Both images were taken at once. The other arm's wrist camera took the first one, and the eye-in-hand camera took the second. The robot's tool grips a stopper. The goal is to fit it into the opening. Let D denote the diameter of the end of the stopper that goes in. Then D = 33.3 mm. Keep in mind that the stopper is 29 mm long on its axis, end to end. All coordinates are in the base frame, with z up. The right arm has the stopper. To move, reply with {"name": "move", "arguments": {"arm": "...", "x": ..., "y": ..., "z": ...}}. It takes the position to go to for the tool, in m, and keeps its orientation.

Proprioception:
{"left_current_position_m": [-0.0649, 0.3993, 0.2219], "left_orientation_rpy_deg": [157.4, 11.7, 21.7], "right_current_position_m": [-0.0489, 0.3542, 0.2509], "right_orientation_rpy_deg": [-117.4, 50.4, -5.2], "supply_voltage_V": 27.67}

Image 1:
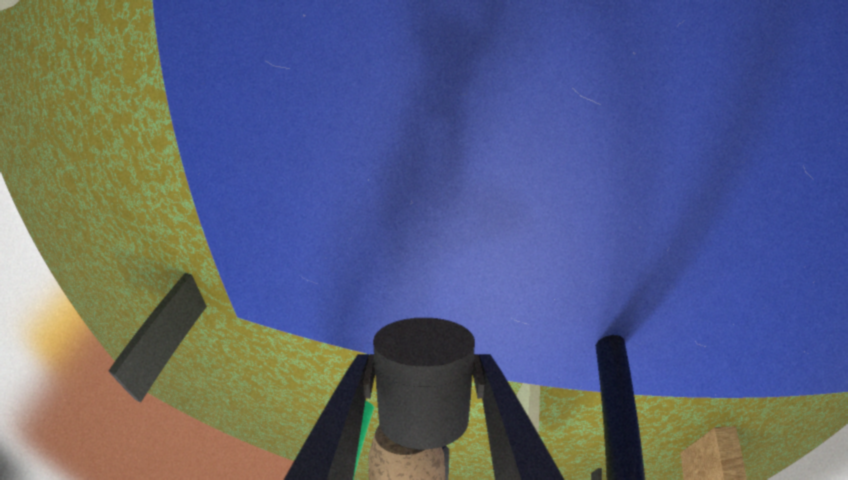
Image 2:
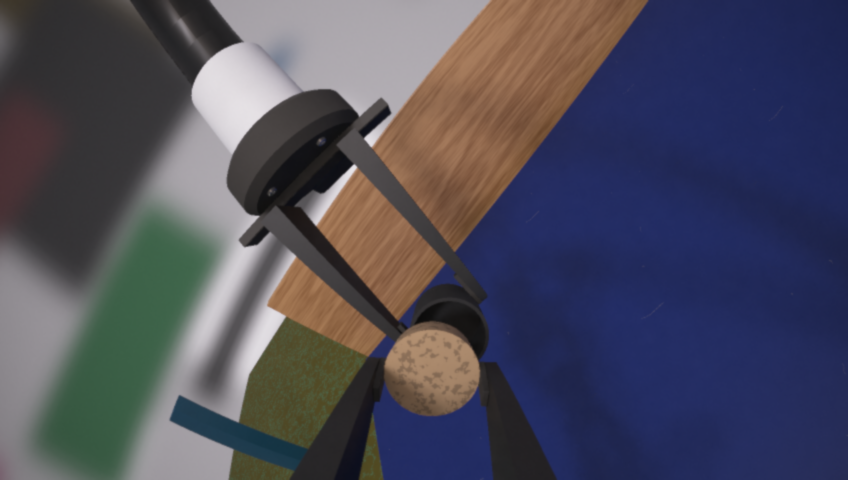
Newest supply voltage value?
27.67 V
